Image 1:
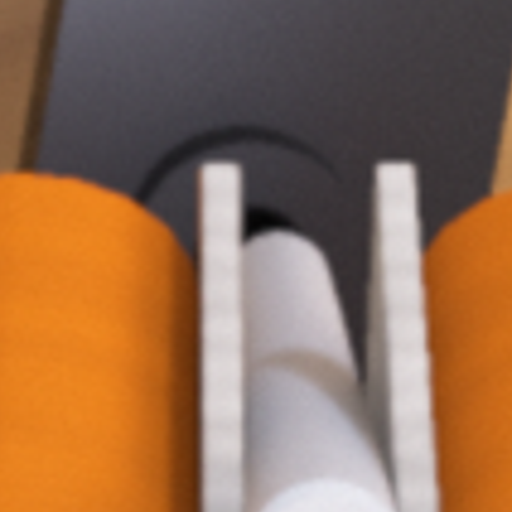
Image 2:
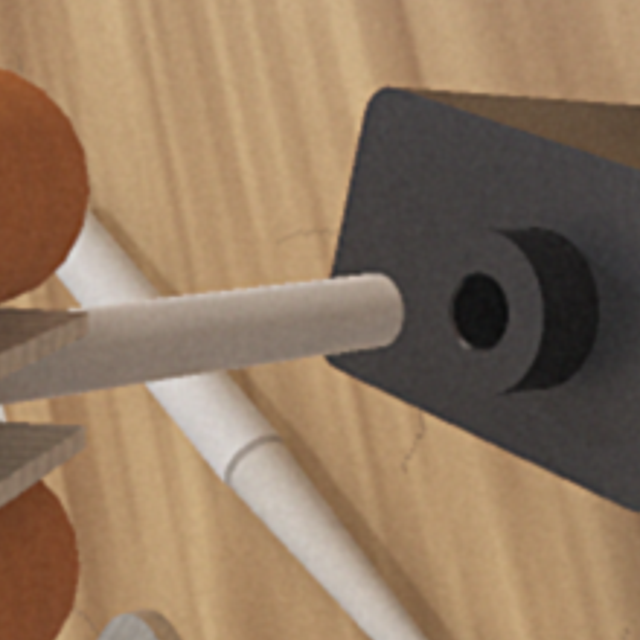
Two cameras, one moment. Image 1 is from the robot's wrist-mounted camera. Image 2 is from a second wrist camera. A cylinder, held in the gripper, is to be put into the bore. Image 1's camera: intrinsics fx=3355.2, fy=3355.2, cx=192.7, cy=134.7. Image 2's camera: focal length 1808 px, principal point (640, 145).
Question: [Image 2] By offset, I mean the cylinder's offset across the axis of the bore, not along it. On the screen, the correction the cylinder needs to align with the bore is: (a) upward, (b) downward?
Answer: (b) downward
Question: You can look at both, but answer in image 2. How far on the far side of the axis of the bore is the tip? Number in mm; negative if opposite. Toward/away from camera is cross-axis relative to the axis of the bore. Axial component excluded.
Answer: 0.5
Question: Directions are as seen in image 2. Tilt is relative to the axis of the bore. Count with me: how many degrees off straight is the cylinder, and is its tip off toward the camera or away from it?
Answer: 2 degrees, toward the camera.
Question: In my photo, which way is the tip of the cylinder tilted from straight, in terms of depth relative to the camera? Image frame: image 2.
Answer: Toward the camera
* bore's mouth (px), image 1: (250, 261)
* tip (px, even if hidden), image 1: (277, 282)
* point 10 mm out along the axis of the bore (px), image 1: (265, 294)
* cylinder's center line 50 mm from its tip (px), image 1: (313, 488)
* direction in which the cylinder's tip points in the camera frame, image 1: [0.00, -0.10, 0.99]
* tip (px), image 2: (381, 309)
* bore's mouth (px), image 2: (478, 312)
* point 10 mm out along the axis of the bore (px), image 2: (385, 319)
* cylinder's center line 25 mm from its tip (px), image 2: (80, 350)
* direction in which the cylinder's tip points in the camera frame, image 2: [0.62, -0.03, 0.78]
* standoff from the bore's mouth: 9.8 mm
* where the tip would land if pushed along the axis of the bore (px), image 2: (473, 303)
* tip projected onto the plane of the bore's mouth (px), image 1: (262, 250)
